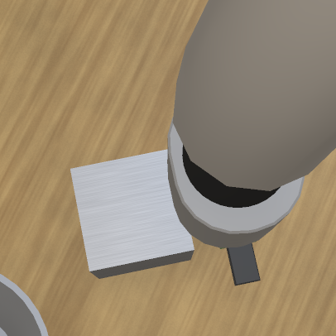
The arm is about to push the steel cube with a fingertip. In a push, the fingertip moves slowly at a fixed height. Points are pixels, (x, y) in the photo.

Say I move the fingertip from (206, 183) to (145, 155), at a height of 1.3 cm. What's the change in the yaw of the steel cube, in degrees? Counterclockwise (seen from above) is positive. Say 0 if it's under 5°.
28
